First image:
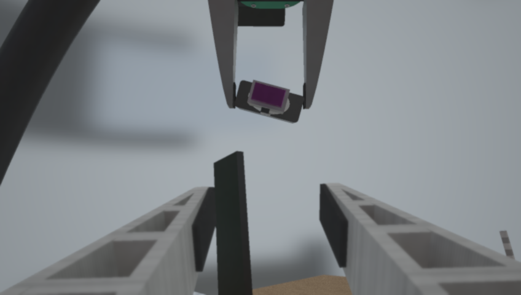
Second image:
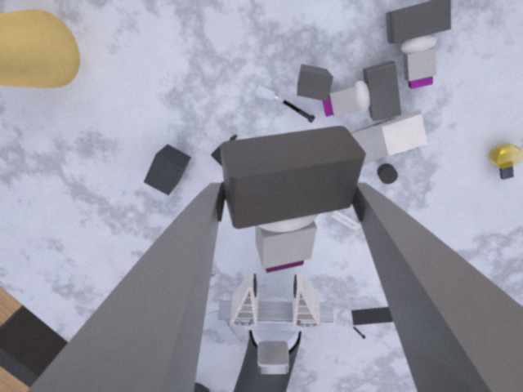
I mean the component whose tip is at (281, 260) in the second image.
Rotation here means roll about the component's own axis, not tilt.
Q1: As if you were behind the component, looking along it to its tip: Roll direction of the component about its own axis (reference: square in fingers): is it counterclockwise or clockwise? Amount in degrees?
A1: Counterclockwise, 15°

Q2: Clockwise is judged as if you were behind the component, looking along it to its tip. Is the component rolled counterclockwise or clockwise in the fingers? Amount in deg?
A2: Counterclockwise, 15°

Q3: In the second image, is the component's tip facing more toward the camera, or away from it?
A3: Away
